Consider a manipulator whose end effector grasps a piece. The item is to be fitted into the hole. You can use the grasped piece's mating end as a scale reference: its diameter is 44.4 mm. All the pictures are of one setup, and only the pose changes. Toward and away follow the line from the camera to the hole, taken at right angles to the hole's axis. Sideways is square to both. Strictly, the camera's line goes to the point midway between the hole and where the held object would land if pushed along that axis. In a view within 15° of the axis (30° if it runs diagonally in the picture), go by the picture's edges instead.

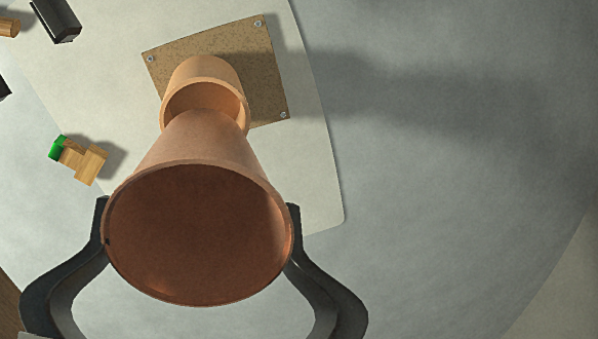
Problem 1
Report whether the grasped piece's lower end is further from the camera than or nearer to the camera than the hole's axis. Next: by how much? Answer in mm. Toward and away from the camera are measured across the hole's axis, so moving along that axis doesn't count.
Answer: 6.3 mm further

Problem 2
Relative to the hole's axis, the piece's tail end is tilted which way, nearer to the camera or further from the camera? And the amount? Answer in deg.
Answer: 3° nearer

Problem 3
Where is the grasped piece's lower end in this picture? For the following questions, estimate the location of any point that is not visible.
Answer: [203, 149]

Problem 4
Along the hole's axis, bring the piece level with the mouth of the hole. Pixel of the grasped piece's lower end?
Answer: [203, 131]

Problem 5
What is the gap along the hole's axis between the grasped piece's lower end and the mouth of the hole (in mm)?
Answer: 22.3

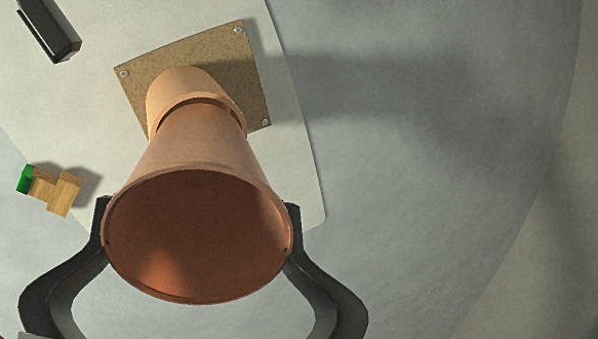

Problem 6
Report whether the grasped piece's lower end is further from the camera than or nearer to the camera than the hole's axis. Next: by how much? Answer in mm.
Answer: 0.4 mm further

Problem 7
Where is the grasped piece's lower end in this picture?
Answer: [200, 144]

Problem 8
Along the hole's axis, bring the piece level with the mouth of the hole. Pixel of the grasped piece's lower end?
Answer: [198, 140]

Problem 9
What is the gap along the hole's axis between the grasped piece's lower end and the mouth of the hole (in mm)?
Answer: 4.4

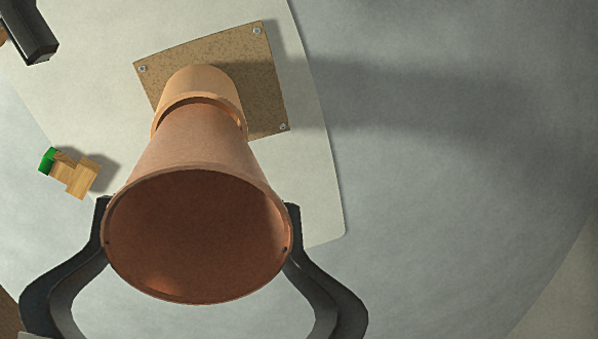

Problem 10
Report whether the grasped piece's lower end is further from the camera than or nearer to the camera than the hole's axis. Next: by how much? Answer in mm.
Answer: 0.3 mm further

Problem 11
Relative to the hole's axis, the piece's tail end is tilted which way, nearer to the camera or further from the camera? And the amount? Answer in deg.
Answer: 0°

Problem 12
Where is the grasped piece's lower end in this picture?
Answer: [198, 144]

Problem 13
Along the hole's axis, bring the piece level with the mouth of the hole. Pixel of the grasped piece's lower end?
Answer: [199, 138]

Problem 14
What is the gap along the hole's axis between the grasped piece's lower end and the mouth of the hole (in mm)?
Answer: 6.3

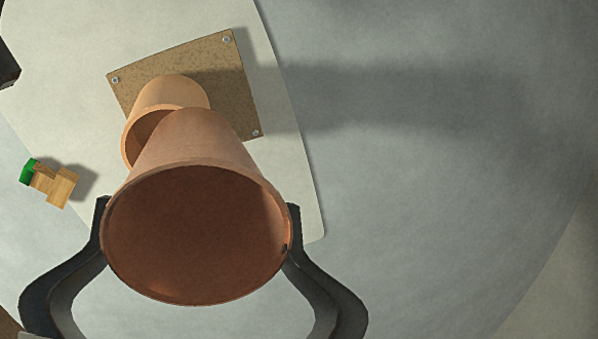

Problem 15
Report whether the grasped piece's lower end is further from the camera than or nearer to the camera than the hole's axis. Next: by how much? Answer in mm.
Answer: 5.6 mm nearer

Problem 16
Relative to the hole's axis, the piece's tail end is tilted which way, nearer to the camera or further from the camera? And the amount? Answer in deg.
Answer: 2° nearer

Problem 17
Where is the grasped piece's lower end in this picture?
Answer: [193, 147]

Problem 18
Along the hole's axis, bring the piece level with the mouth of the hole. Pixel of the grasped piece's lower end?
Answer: [193, 141]

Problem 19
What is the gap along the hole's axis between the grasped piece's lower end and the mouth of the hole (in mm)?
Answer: 7.0

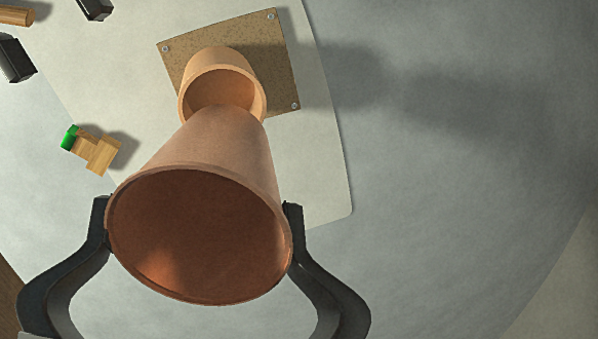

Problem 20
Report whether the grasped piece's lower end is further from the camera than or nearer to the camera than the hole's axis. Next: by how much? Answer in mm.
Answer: 8.8 mm further

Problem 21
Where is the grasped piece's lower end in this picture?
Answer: [224, 144]

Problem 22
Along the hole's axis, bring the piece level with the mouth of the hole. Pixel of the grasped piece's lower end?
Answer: [221, 121]

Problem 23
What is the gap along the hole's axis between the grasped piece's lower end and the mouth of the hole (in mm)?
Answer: 30.6

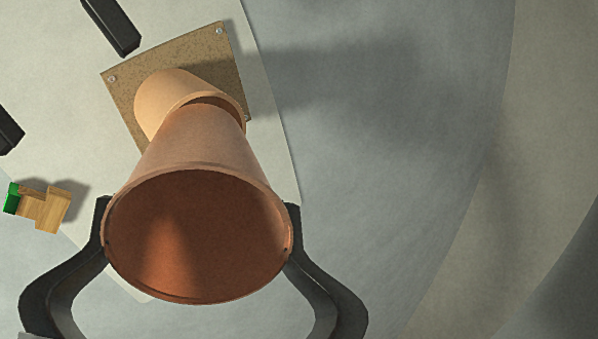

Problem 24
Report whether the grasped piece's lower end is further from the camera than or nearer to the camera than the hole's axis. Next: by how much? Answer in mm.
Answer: 4.3 mm nearer

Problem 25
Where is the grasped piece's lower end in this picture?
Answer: [200, 144]

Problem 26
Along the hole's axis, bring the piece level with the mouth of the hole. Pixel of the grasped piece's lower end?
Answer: [194, 137]

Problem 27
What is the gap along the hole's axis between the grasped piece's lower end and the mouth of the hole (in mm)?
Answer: 8.8

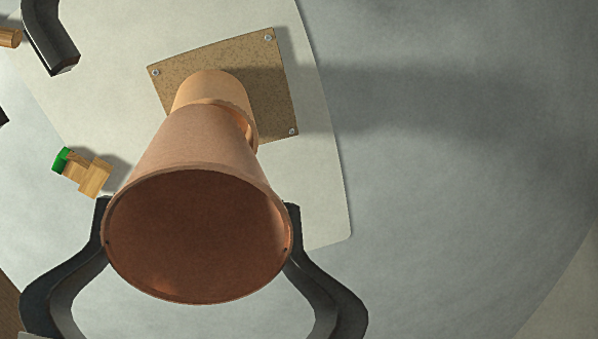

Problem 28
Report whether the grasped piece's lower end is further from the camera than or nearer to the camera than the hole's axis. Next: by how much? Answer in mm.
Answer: 4.7 mm nearer

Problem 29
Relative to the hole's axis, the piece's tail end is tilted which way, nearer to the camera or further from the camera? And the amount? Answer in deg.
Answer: 1° nearer

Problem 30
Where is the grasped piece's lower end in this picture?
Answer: [200, 144]

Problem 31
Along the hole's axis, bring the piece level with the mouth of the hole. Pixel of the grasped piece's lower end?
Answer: [201, 135]

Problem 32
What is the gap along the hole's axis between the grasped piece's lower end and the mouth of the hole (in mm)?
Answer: 10.6

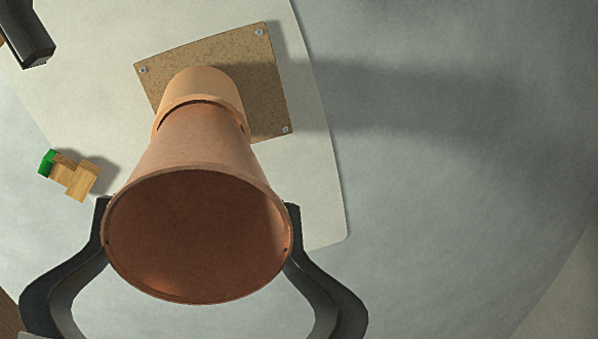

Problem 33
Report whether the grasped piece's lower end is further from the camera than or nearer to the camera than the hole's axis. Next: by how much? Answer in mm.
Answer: 0.0 mm

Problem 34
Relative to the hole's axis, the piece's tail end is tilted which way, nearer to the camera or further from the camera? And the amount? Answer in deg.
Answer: 0°

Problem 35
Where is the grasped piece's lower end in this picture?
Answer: [200, 144]

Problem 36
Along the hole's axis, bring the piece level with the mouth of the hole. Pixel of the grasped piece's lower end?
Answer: [200, 142]

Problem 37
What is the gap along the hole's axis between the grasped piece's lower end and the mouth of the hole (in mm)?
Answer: 2.5
